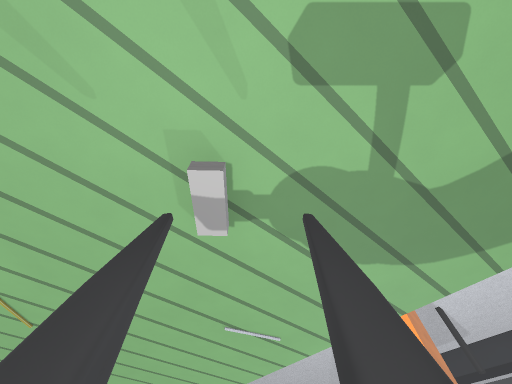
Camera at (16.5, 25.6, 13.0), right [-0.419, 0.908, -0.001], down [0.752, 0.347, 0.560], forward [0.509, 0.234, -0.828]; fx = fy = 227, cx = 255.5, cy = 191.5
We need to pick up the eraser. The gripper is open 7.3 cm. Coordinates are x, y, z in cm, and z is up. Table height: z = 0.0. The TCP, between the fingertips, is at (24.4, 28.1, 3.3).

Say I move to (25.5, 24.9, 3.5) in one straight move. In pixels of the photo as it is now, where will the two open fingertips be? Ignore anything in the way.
(107, 214) and (242, 214)

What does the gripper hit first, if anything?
Nothing

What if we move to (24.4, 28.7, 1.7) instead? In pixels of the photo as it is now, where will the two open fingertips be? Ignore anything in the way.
(189, 203) and (306, 203)

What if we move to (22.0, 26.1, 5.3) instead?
(121, 193) and (299, 193)
